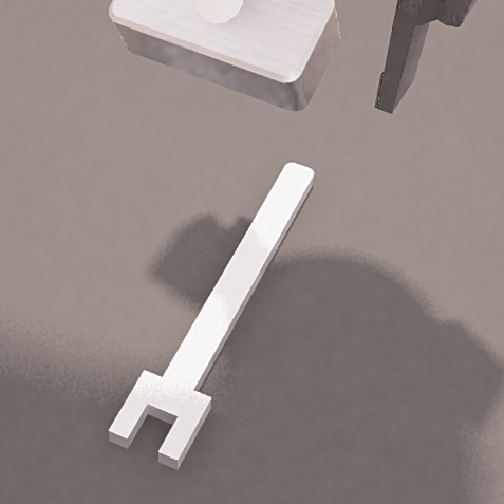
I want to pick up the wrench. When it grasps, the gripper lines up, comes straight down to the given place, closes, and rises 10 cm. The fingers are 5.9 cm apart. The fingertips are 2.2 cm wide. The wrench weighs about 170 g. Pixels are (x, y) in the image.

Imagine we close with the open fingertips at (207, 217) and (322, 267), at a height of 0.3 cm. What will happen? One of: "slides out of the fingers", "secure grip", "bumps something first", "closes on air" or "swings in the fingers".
secure grip
